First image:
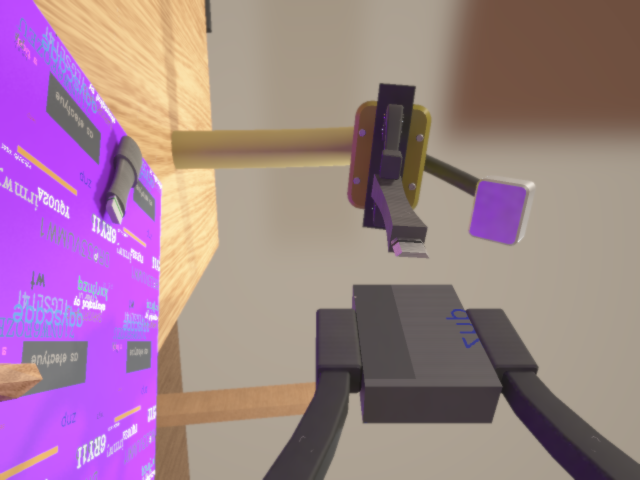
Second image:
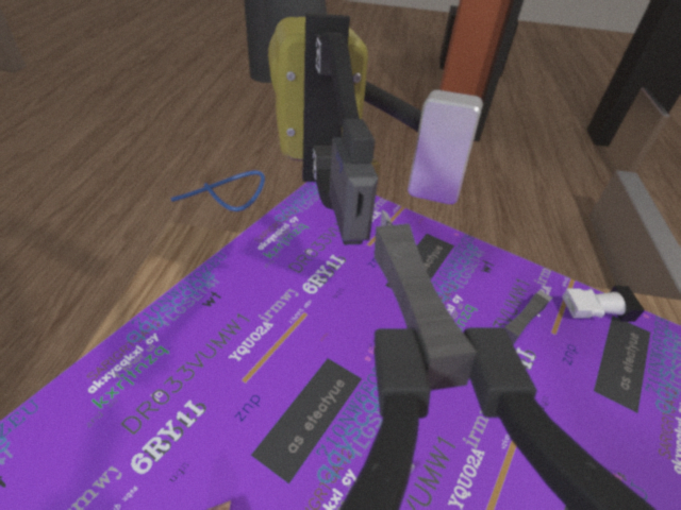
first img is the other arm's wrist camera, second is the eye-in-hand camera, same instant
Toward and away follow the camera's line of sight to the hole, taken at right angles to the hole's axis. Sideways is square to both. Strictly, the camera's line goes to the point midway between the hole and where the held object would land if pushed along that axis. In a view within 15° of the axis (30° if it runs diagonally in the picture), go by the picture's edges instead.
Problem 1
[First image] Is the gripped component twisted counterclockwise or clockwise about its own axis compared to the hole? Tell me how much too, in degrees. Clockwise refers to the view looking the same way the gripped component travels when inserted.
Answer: counterclockwise, 4°
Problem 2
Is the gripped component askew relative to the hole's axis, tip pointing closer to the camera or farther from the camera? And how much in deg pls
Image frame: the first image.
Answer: farther, 1°
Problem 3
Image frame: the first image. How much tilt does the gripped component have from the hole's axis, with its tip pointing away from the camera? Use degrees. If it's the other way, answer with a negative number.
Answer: 1
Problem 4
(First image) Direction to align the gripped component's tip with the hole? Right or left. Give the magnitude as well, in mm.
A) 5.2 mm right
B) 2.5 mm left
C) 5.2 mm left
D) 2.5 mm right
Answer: C
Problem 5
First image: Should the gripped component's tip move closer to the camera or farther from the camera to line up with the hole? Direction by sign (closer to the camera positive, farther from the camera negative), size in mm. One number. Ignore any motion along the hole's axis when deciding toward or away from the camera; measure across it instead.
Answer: -2.5
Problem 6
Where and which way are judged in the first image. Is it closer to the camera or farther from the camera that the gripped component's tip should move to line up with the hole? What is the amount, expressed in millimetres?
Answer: farther, 2.5 mm
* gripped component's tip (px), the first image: (413,255)
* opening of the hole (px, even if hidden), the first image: (411,298)
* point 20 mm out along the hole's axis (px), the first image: (400,263)
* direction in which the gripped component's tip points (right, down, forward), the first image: [0.01, 0.48, -0.88]
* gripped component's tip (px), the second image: (383,223)
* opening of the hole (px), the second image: (360,205)
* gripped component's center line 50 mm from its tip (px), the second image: (430,328)
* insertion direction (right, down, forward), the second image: [-0.16, -0.60, 0.78]
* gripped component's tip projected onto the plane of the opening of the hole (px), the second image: (371,196)
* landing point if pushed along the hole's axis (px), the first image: (426,286)
